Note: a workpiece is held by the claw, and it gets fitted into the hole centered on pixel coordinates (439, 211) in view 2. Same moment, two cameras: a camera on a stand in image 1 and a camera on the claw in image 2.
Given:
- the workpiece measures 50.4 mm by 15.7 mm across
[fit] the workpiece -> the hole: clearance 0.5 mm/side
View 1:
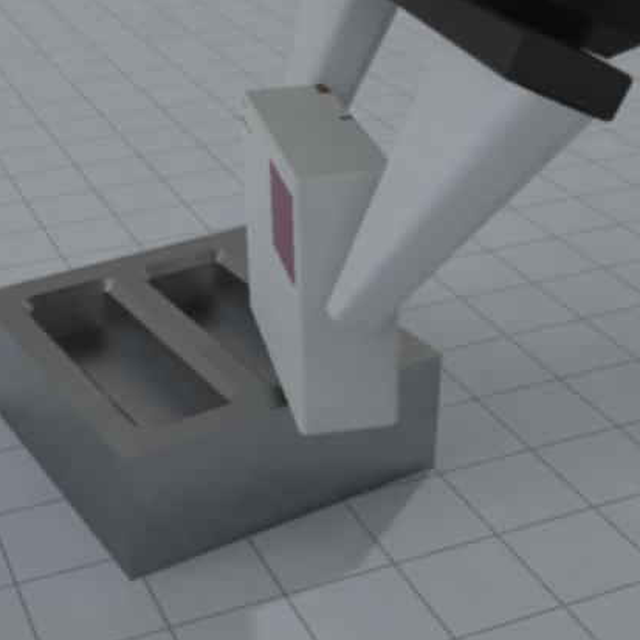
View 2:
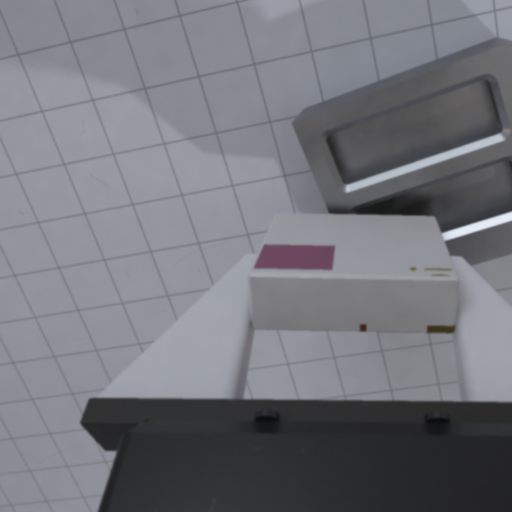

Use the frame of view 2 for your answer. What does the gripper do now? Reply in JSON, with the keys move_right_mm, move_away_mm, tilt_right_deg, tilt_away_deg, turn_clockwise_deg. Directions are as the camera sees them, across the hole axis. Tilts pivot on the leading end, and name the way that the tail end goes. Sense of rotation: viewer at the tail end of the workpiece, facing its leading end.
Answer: {"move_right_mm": 26.6, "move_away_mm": -7.2, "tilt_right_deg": -3, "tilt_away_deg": 1, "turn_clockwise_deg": -22}
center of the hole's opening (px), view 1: [244, 310]
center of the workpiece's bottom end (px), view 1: [317, 361]
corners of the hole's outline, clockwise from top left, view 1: [144, 271], [216, 252], [357, 356], [277, 381]
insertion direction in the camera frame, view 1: [0.02, 0.87, 0.49]
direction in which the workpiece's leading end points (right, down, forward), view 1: [0.05, 0.90, 0.44]
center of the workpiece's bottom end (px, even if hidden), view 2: [355, 236]
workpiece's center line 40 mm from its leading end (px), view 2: [353, 300]
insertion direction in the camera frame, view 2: [0.07, -0.35, 0.94]
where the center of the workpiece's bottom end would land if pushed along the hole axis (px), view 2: [355, 233]
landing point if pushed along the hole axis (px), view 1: [317, 375]
